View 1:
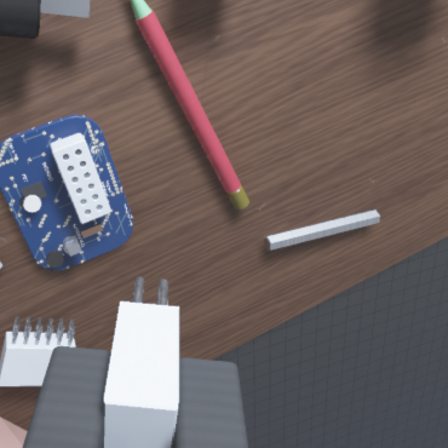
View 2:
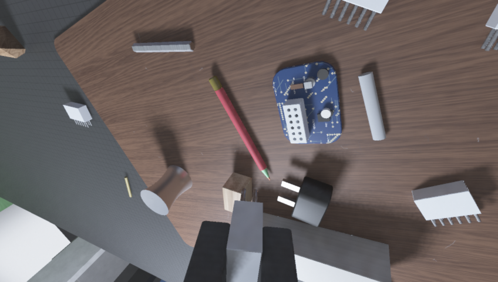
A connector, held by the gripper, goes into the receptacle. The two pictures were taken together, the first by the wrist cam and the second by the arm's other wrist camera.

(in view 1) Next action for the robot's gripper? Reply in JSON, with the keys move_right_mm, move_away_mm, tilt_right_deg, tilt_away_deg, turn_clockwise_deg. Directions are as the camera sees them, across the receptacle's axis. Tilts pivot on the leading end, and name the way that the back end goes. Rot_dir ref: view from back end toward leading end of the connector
{"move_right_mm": 0.0, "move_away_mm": -0.9, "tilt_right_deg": 21, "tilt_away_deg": 1, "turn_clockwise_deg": -19}
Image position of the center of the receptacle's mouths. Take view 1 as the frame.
[83, 183]
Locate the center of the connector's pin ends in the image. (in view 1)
[147, 325]
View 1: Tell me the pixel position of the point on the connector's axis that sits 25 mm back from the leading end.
[138, 430]
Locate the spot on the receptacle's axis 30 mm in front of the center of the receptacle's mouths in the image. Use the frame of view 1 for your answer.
[97, 214]
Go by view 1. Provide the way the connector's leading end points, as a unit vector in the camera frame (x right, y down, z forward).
[0.06, -0.47, 0.88]
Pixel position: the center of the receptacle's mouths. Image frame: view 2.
[295, 124]
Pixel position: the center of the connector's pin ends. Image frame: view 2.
[247, 211]
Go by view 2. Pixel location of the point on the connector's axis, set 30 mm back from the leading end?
[242, 276]
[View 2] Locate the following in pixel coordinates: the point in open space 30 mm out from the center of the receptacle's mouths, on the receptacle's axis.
[283, 145]
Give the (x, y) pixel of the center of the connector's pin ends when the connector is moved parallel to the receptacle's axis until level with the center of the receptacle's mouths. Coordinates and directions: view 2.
[294, 123]
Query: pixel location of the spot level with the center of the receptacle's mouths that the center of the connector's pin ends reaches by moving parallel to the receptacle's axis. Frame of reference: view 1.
[84, 185]
